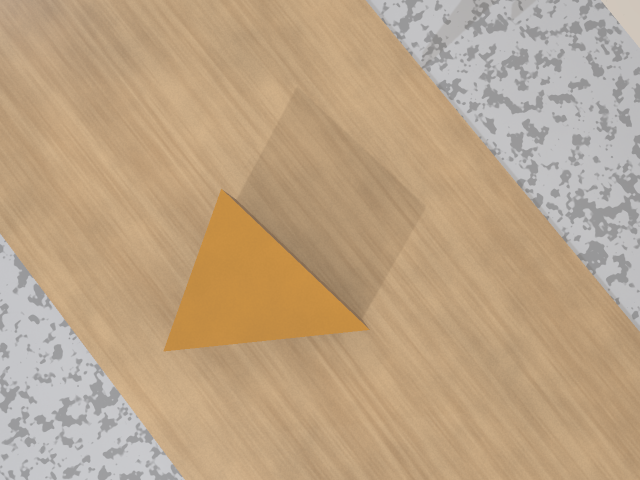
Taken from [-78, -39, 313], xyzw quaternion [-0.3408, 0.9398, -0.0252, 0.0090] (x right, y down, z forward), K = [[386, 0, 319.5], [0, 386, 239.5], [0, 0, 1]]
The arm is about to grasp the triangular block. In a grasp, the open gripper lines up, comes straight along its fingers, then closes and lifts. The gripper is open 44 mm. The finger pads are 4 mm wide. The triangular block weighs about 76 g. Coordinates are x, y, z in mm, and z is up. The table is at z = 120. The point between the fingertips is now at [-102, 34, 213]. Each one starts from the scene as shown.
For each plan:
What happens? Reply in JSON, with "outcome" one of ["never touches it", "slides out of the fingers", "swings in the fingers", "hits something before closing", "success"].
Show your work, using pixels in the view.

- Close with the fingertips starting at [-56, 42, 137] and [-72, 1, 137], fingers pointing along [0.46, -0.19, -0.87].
Open fingertips: [166, 366] and [253, 319]
Their height above the table: 17 mm
Way in: a finger hits the triangular block at [264, 340].
Answer: {"outcome": "hits something before closing"}

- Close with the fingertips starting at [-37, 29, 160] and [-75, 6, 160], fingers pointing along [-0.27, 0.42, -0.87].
Open fingertips: [128, 326] and [239, 342]
Their height above the table: 40 mm
Way in: clear.
Between the pads: nothing. They close 10 mm short of it.
Answer: {"outcome": "never touches it"}
